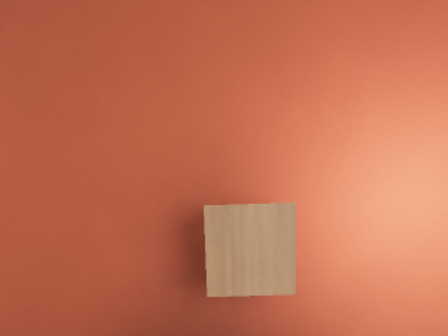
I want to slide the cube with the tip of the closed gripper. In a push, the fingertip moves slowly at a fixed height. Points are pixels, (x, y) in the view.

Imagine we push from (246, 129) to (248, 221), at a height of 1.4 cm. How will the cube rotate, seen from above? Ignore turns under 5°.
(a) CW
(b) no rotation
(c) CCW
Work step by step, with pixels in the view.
In the view, it goes mostly down.
The center of mass is at (248, 248).
The push's line passes through the center of mass.
Pushing down, through the center of mass, slides it with almost no turn.
Answer: b
